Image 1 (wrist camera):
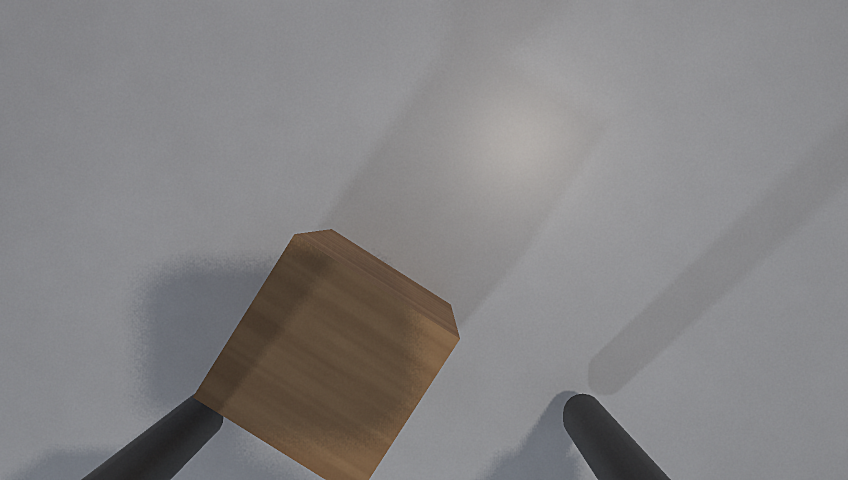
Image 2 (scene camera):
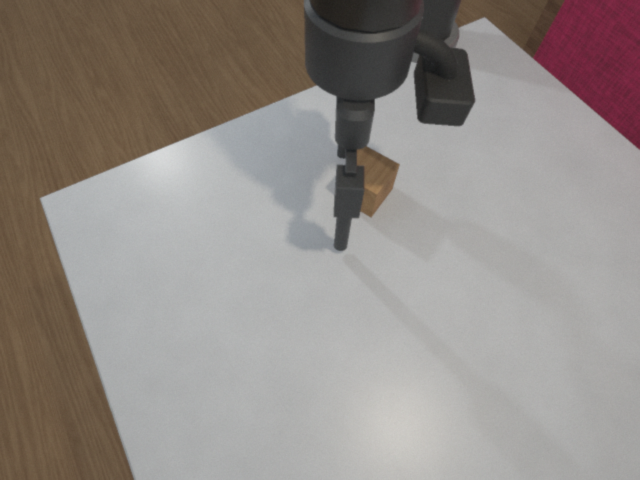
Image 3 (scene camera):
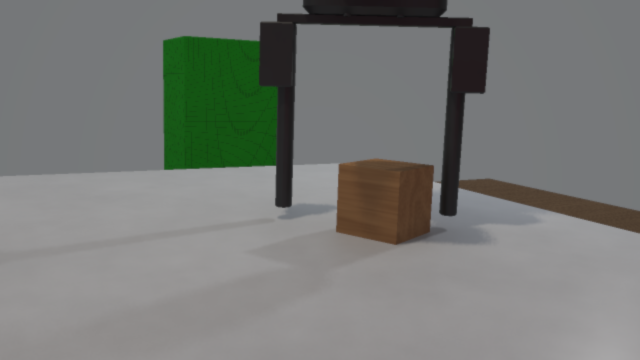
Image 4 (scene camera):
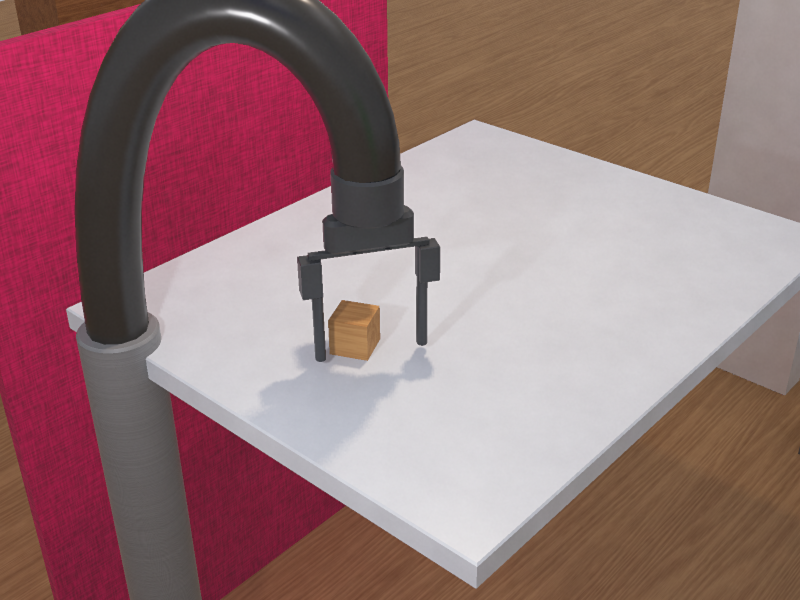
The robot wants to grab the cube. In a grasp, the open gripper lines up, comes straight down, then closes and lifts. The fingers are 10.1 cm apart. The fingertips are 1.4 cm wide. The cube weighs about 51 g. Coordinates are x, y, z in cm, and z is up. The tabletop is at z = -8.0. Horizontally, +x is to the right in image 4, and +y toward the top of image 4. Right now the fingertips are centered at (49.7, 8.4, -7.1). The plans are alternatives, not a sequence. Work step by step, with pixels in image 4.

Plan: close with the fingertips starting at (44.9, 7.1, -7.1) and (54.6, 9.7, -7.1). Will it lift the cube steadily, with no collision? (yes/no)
Open fingertips: (325, 357) and (416, 343)
Their height above the table: 0.9 cm
Way in: clear.
The fingers overlap it by 3.5 cm from their tips.
They meet a corner or a slope.
That's too steep for friction to hold.
Answer: no

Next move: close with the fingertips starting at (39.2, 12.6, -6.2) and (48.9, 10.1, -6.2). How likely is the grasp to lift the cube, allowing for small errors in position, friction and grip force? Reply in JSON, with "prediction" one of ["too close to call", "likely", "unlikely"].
Open fingertips: (277, 322) and (364, 335)
Their height above the table: 1.8 cm
Way in: a finger hits the cube at (364, 317).
Answer: {"prediction": "unlikely"}
